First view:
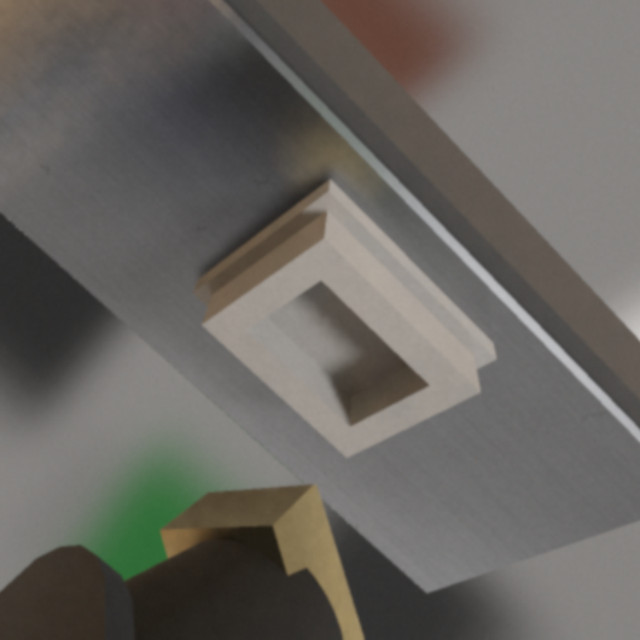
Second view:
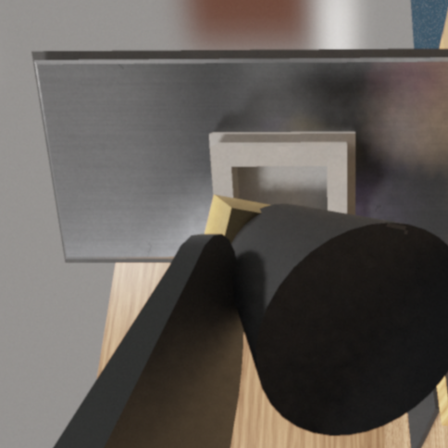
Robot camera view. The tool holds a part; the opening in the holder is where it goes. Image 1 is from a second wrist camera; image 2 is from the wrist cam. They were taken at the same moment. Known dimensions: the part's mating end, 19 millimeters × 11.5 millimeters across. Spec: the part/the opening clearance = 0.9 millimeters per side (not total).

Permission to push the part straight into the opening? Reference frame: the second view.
No. Swing the part's back end 29.5° to the left, pivoting on its tip. Twist it 17.5° anticlockwise, as seen from its back end. Shift the part 2 mm to the left and 1 mm toward the bottom of the picture. Then guide it straight in.
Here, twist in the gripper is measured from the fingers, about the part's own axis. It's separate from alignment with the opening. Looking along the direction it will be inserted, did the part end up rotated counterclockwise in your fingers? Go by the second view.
No
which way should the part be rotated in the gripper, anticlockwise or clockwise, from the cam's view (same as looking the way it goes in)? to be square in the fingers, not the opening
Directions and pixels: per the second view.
anticlockwise
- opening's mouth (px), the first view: (336, 357)
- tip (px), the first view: (293, 587)
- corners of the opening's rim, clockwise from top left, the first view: (246, 330), (321, 280), (430, 385), (350, 426)
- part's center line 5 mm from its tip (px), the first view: (269, 617)
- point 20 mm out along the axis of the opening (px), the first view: (328, 477)
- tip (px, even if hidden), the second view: (266, 242)
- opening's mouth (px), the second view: (280, 196)
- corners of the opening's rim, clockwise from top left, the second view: (231, 166), (327, 166), (327, 224), (234, 225)
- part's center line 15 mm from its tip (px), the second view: (310, 277)
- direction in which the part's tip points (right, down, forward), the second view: [-0.49, -0.21, 0.85]
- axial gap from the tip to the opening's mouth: 34 mm
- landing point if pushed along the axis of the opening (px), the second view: (290, 191)
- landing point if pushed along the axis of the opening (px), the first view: (318, 349)
